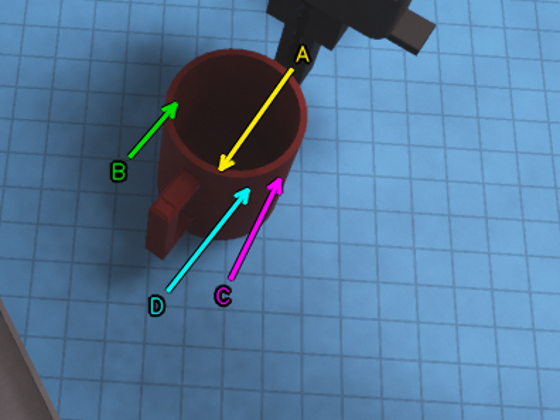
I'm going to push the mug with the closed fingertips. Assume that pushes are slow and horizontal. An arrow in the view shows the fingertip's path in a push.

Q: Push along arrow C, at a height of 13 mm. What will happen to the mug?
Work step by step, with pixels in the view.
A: The push goes from (231, 278) to (279, 180).
In the view, it goes mostly up.
The center of mass is at (218, 162). Projected to the push's height, it's at (213, 181).
The push's line passes right of the center of mass.
Pushing up, right of the center of mass, turns it counterclockwise.
Answer: It slides, and turns counterclockwise by about 50° (seen from above).
